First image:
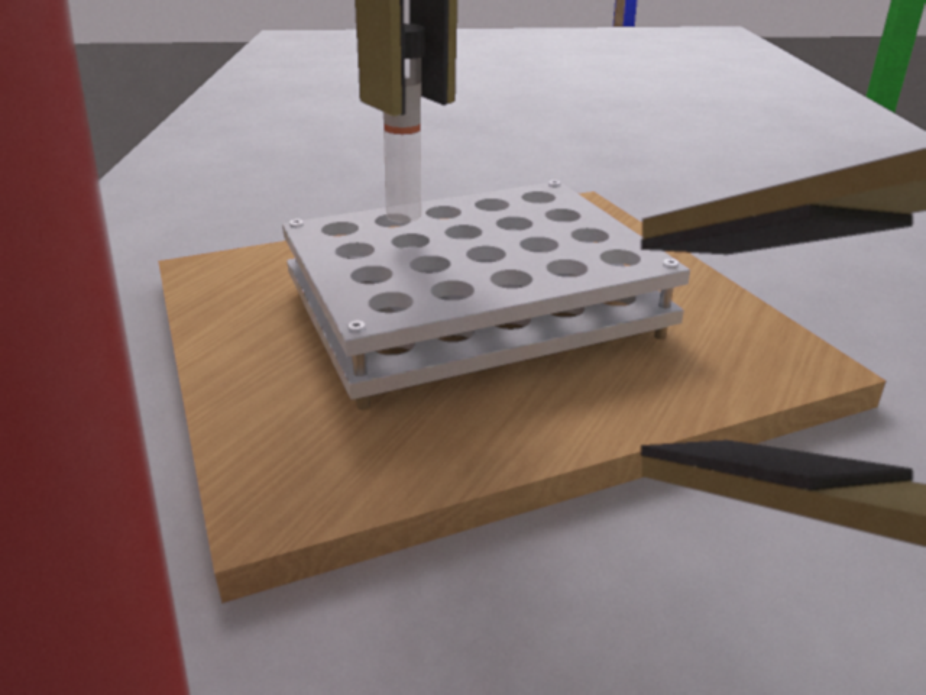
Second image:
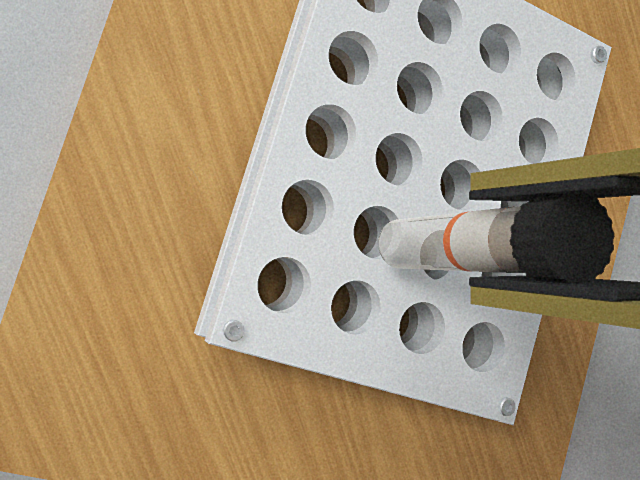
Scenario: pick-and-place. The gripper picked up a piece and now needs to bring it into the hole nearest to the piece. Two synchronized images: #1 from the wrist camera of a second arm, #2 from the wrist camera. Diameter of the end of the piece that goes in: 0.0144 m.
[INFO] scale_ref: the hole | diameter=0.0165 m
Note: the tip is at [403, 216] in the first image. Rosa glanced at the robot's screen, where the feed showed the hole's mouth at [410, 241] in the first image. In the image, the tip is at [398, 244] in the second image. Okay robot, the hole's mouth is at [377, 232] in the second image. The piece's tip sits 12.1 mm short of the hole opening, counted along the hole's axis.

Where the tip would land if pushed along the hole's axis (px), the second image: [380, 243]
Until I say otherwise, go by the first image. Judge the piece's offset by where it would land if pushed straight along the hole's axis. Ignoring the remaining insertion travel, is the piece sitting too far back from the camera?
No.
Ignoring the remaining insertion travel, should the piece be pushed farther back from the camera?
Yes.
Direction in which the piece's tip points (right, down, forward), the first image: [-0.02, 0.85, 0.52]
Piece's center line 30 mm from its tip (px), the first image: [402, 144]
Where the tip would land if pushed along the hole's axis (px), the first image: [405, 244]
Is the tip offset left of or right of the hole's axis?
Left
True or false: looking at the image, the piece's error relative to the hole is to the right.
False
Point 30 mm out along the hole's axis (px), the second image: [426, 231]
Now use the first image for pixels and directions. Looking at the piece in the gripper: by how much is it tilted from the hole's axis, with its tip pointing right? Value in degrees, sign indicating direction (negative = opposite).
-2
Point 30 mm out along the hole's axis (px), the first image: [407, 172]
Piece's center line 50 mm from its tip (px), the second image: [504, 240]
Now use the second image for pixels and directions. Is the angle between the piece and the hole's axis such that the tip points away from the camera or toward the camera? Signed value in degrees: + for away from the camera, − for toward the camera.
-1
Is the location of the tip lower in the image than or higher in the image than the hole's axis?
Lower
